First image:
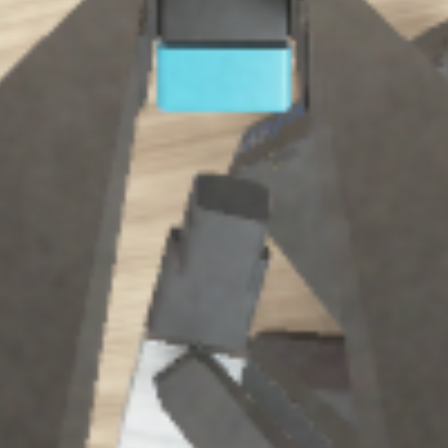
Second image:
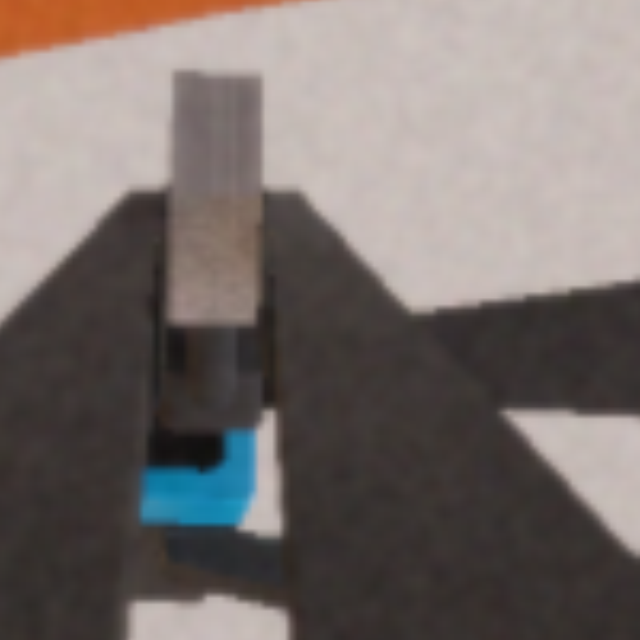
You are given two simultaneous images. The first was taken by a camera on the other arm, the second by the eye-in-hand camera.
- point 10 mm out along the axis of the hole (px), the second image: (187, 384)
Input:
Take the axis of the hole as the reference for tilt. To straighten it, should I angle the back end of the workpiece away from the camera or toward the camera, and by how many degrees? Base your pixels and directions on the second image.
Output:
Toward the camera, 11 degrees
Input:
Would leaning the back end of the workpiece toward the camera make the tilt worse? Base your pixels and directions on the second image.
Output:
No
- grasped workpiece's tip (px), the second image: (212, 387)
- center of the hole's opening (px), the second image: (176, 419)
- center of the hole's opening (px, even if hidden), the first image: (224, 90)
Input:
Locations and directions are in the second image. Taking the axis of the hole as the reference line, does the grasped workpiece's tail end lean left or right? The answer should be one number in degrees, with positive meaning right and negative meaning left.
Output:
-10
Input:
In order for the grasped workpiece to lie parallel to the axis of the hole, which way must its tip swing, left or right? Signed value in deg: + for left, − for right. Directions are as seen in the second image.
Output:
10
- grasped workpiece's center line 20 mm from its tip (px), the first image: (194, 338)
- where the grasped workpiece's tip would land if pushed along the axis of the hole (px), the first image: (232, 96)
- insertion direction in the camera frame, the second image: [-0.14, 0.51, 0.85]
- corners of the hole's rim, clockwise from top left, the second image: (126, 366), (228, 372), (226, 473), (122, 468)
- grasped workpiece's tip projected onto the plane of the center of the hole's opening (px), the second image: (196, 431)
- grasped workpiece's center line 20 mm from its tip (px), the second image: (214, 255)
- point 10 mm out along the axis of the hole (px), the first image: (224, 170)
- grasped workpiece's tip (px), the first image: (232, 195)
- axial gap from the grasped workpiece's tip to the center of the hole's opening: 12.4 mm
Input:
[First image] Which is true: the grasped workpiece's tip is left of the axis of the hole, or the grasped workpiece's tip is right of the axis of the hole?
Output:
right
